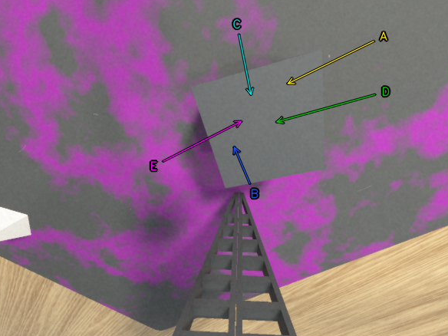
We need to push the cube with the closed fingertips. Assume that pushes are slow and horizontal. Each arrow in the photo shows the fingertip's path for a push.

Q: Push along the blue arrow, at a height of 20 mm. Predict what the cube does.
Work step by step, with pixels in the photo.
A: The push goes from (249, 183) to (234, 147).
In the photo, it goes mostly up.
The center of mass is at (259, 118).
The push's line passes left of the center of mass.
Pushing up, left of the center of mass, turns it clockwise.
Answer: It slides, and turns clockwise by about 20° (seen from above).
